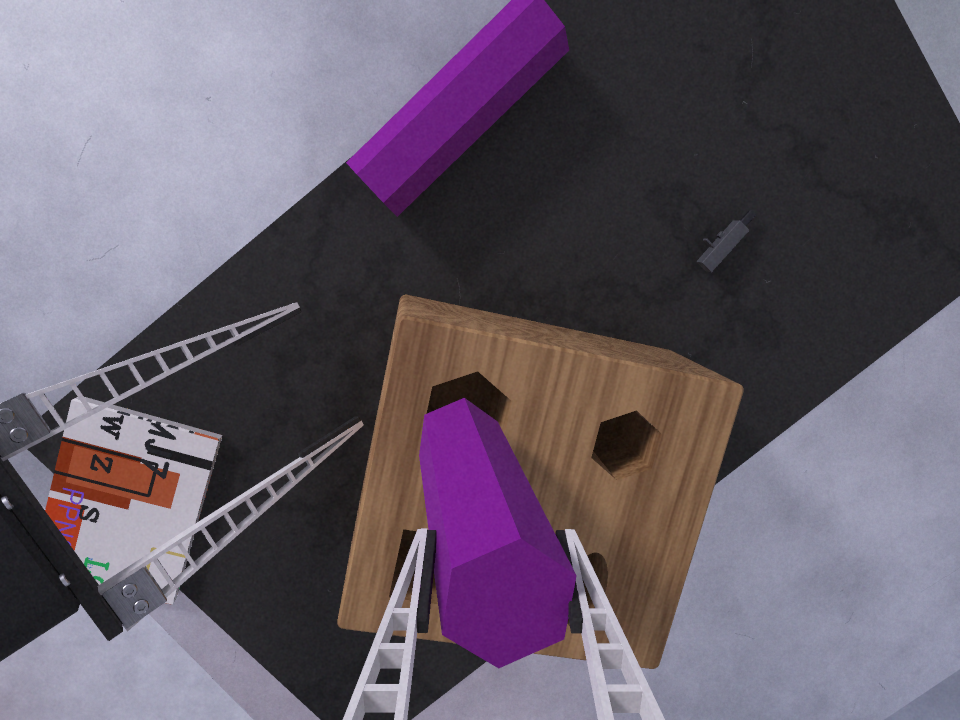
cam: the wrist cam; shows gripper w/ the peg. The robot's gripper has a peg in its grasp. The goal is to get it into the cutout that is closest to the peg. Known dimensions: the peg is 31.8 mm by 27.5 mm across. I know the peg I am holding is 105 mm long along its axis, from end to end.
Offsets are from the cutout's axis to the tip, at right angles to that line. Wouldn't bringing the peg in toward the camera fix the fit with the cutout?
Yes

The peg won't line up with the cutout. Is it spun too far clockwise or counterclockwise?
It's spun 5° too far counterclockwise.

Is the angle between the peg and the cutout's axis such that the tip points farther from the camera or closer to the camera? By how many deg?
2° closer

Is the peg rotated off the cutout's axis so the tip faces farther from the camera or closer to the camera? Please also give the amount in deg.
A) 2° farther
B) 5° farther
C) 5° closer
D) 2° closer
D

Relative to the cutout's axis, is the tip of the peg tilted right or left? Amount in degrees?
1° left

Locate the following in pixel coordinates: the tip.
[458, 438]

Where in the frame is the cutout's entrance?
[467, 416]

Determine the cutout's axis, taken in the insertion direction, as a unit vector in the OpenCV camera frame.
[-0.11, -0.21, 0.97]

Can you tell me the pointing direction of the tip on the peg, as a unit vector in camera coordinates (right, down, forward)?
[-0.14, -0.24, 0.96]

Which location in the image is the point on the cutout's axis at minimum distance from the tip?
[470, 426]

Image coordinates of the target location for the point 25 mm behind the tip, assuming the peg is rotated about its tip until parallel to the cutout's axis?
[464, 462]

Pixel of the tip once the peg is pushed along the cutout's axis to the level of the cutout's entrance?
[456, 427]
